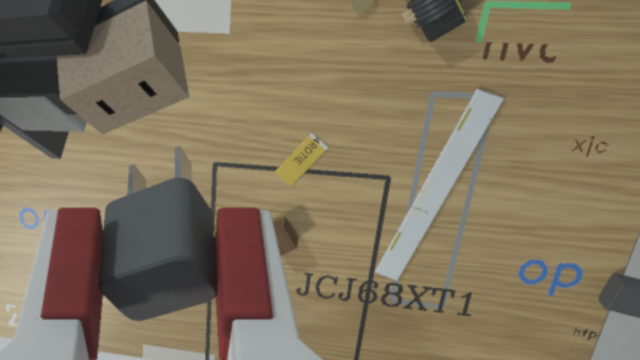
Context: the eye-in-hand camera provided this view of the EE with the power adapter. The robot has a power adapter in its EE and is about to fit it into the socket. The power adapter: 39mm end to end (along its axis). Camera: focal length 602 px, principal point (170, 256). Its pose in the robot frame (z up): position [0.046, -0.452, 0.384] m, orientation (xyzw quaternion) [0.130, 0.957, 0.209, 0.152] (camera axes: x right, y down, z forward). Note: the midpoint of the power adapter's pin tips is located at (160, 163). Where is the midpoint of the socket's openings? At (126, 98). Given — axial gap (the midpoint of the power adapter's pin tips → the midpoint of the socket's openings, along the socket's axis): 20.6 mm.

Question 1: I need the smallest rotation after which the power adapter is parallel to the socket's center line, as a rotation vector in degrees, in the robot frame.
[-18, -1, -1]
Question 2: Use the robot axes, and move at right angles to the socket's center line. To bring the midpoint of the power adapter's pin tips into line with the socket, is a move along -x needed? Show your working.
Move right ≈ -6.3 mm, along [-0.93, 0.19, -0.31]
Move farther from the camera ≈ -0.2 mm, along [0.36, 0.67, -0.65]
x: -6.3 × -0.93 + -0.2 × 0.36 = 5.8 mm
So: no
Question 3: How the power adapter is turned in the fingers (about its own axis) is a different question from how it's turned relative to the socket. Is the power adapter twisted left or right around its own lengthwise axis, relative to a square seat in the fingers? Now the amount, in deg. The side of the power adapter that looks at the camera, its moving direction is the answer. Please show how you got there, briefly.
Across its tip, its midline runs from (135, 173) to (186, 153)
Square in the fingers, that would run from (131, 163) to (188, 163)
So it's rolled about 27° left
So: 27° left
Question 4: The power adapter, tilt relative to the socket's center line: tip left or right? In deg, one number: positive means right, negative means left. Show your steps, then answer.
Tip at (160, 163)
30 mm back along its center line: (158, 257)
If it were straight, that would be at (177, 275)
The difference has a component of 15.9 px left
At about 4.49 px/mm, that's 15.9 / 4.49 = 3.5 mm
Its rear end leans asin(3.5 / 30) = 7° that way, so its tip points right
So: 7
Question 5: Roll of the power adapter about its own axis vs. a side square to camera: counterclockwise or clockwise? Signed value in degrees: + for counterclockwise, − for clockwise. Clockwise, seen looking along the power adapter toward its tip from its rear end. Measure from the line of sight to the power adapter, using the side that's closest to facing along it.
29
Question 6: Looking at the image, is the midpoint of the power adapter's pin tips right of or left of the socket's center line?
right
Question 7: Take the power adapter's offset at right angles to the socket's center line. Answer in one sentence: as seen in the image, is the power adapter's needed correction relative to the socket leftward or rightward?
Its needed correction is leftward.
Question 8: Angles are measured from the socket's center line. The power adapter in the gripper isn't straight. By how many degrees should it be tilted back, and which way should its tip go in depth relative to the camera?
17°, tip toward the camera
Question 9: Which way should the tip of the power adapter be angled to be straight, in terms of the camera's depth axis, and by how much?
Toward the camera, 17°
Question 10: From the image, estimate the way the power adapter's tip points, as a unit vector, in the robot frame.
[0.07, -0.45, -0.89]
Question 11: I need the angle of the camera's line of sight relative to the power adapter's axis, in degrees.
42
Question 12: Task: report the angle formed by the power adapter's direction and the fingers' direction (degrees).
0
